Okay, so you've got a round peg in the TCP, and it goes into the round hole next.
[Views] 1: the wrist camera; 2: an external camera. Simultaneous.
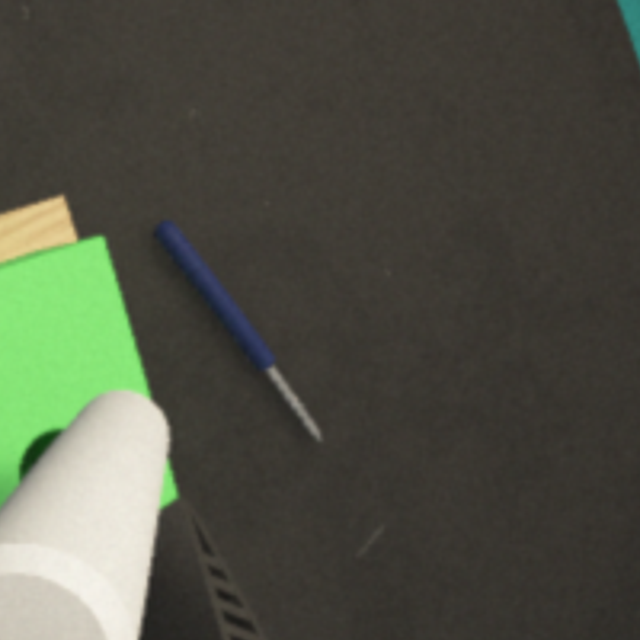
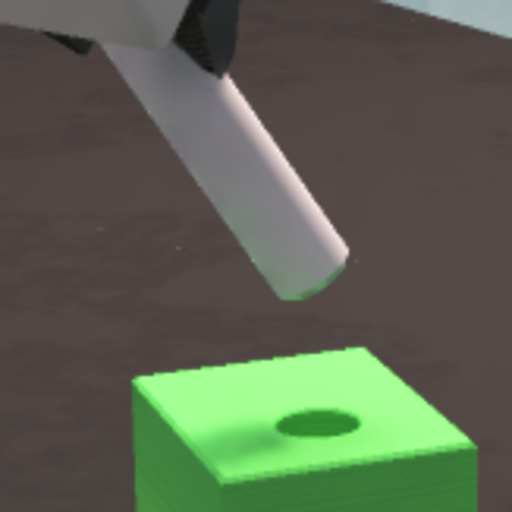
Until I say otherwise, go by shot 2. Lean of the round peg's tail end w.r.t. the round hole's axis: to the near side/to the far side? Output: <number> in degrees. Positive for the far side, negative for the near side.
-3
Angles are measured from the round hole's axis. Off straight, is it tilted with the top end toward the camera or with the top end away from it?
Top toward
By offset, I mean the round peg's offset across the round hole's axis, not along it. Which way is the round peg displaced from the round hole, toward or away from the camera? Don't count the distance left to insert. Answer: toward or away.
away
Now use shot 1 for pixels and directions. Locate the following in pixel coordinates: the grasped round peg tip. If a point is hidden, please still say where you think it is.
(121, 436)
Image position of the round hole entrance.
(58, 471)
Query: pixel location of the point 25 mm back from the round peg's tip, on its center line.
(109, 462)
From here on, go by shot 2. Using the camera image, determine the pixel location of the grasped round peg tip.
(317, 279)
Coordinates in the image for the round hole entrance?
(317, 422)
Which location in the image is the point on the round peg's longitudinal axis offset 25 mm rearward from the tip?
(257, 194)
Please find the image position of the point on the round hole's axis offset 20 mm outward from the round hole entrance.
(315, 339)
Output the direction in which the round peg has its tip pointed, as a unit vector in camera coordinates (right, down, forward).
[0.52, 0.80, 0.29]
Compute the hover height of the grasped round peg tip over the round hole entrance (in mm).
30
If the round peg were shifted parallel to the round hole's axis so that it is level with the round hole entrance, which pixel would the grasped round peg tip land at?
(320, 405)
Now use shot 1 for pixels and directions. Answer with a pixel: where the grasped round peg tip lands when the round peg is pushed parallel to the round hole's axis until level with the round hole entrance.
(61, 420)
